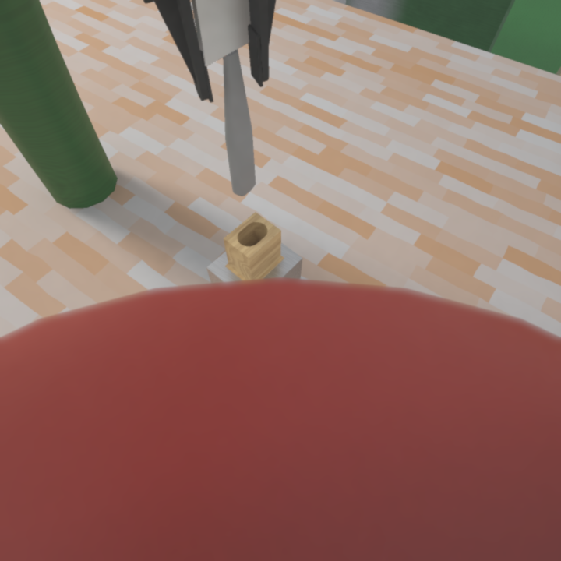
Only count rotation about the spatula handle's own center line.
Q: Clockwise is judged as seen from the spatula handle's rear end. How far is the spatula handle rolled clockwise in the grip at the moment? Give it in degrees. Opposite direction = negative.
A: -23

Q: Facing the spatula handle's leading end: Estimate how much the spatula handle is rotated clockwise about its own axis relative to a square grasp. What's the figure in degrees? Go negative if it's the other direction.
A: +23

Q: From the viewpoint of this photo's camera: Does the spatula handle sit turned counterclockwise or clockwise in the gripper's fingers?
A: Counterclockwise
